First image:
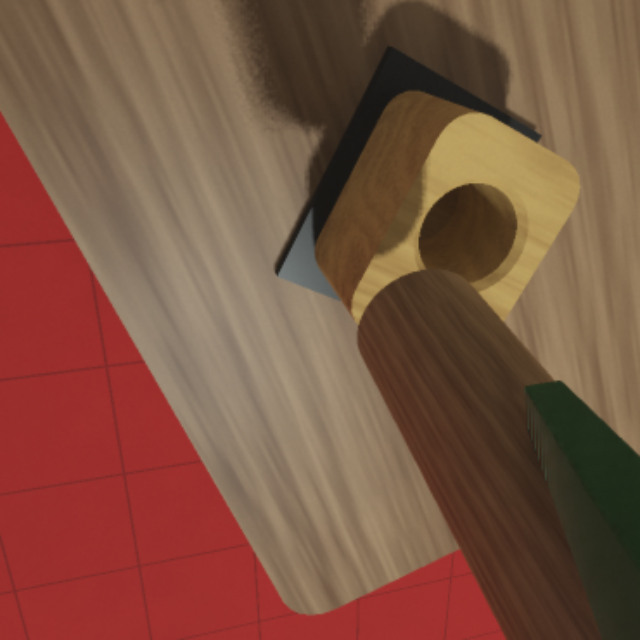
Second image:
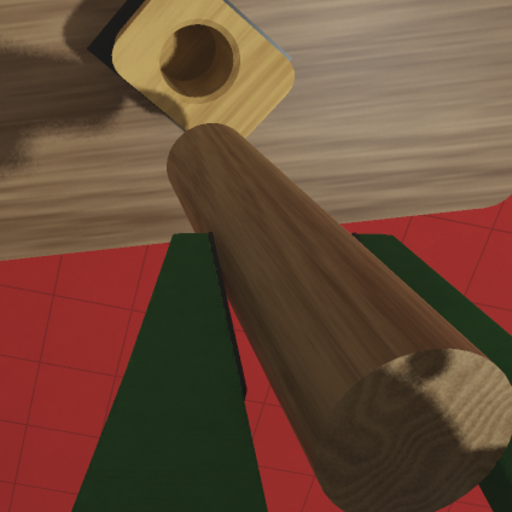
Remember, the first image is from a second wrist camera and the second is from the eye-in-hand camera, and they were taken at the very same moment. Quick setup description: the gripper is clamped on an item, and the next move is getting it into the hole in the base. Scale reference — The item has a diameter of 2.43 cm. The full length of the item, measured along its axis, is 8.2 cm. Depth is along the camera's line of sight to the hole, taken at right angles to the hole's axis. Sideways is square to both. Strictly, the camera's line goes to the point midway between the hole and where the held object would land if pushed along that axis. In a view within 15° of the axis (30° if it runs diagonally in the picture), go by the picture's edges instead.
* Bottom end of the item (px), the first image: (419, 326)
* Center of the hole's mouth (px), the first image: (472, 238)
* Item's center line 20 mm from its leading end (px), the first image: (465, 394)
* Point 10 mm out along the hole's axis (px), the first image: (493, 253)
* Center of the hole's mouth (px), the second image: (197, 62)
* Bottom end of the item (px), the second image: (208, 164)
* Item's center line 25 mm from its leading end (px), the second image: (240, 205)
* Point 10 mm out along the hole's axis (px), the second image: (202, 67)
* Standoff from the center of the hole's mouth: 28.6 mm
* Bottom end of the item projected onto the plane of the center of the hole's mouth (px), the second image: (194, 134)
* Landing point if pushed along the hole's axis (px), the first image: (370, 269)
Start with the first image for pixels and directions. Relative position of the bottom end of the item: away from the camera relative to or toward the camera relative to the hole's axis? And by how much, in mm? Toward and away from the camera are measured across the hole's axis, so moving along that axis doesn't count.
13.9 mm toward
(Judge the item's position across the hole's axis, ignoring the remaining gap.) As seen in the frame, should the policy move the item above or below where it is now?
Above
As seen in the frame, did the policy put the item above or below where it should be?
Below
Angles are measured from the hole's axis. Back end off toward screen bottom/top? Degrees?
Toward screen bottom, 5°
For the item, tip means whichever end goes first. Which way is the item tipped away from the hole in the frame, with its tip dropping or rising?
rising
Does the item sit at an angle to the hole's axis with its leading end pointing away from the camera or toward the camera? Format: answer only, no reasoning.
Toward
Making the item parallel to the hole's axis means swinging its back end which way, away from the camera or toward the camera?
Toward
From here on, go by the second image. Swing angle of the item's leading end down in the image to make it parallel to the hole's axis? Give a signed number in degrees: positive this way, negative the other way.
1
